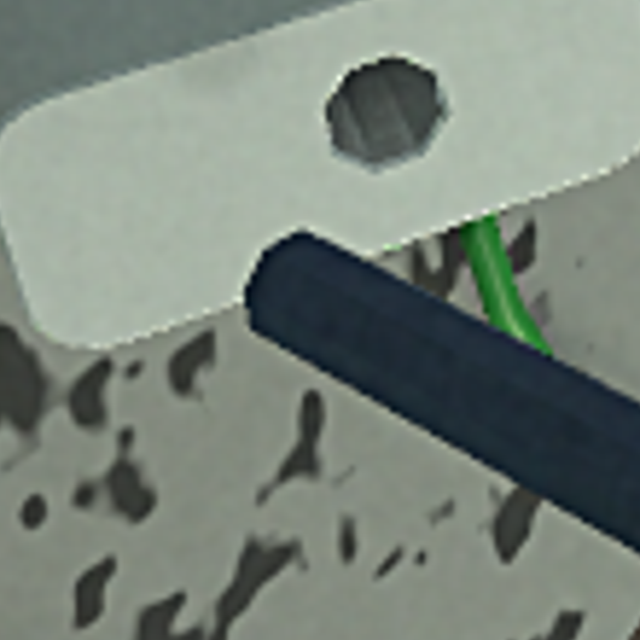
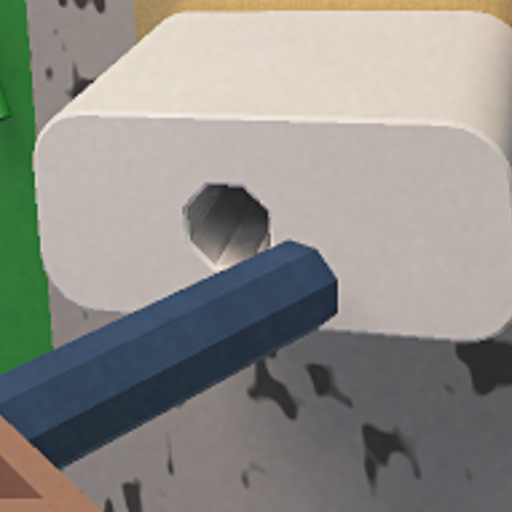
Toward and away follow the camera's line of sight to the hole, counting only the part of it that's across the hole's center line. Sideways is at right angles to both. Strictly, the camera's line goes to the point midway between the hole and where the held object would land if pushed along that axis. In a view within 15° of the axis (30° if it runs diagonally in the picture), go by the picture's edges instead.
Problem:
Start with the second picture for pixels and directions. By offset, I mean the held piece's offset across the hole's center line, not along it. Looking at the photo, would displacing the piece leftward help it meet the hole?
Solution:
Yes
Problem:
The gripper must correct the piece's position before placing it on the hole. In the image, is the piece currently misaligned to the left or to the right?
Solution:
To the right
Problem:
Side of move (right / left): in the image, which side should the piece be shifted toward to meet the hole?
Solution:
Left
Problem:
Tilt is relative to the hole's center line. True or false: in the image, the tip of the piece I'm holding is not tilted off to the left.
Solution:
True
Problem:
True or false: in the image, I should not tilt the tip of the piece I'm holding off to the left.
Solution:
False
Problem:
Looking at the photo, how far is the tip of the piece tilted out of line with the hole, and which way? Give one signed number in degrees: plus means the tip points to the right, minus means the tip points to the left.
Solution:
22°
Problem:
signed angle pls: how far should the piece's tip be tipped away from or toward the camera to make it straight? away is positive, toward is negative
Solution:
+13°
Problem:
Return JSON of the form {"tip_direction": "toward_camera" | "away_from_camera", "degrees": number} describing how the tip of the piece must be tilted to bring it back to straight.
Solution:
{"tip_direction": "away_from_camera", "degrees": 13}
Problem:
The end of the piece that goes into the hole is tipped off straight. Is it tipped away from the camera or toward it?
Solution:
toward
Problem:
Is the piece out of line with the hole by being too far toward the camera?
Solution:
Yes
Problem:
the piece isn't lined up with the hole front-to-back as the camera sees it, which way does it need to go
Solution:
back, away from the camera
